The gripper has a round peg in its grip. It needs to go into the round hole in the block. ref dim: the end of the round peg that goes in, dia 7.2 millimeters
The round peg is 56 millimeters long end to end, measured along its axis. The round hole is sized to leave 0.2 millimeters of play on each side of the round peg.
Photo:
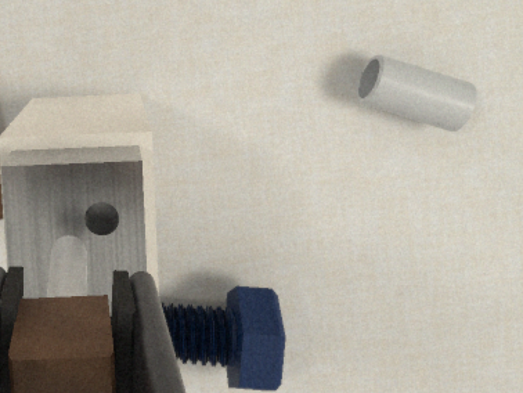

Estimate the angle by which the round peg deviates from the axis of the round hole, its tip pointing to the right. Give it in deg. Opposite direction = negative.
-3
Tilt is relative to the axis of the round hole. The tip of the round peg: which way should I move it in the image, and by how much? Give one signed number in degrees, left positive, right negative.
-3°
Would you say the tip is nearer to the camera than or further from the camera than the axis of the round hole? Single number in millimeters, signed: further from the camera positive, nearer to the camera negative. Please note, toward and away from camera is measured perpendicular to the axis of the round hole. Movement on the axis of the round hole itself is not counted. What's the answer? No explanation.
+5
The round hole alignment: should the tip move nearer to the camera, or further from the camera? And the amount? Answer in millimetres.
nearer, 5 mm
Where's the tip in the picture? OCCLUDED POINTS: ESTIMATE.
(68, 252)
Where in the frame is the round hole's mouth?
(101, 218)
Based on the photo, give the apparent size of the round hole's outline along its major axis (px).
35 px
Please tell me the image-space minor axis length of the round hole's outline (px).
33 px
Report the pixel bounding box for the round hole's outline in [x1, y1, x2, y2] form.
[84, 202, 119, 235]
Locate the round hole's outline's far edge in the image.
(100, 235)
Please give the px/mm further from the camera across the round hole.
4.4
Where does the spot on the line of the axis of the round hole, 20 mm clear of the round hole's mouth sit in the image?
(100, 250)
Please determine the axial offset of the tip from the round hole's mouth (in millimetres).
10 mm
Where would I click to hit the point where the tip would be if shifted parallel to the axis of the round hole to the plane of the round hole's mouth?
(71, 236)
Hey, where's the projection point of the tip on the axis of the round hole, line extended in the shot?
(101, 234)
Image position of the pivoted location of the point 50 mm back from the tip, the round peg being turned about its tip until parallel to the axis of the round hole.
(46, 379)
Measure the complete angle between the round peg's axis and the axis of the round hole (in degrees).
3 degrees
